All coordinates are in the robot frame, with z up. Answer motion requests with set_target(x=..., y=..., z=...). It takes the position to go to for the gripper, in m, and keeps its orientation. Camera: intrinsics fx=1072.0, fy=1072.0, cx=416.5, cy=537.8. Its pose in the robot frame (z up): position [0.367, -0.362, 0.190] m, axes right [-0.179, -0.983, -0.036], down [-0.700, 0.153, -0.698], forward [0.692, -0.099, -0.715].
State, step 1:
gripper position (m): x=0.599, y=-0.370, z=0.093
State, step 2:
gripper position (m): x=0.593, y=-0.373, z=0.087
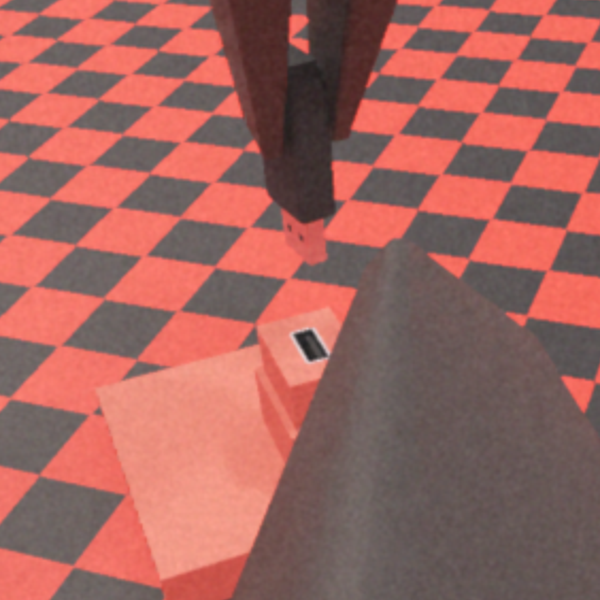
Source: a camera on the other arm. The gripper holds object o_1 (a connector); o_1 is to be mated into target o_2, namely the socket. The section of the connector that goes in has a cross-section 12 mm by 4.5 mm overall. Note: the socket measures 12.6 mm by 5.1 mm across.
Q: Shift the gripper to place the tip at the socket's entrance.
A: set_target(x=0.577, y=-0.371, z=0.072)
